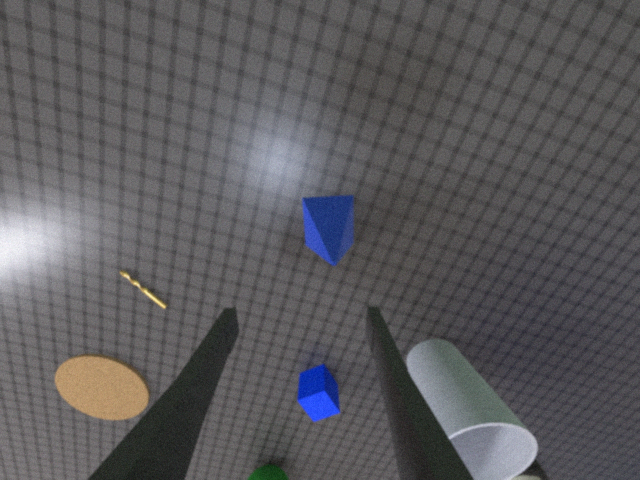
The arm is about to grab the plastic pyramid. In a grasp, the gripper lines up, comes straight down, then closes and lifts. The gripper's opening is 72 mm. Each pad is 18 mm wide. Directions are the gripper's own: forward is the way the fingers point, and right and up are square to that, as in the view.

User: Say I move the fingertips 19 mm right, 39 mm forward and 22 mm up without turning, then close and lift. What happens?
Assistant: It's held firmly, and lifts cleanly.

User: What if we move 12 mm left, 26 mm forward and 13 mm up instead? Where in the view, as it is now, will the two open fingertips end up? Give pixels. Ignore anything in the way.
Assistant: (229, 276) and (342, 275)

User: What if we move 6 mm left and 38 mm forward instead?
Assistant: (245, 283) and (348, 283)

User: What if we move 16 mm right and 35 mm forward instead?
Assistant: (275, 286) and (380, 285)

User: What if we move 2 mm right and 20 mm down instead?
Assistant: (246, 347) and (367, 346)
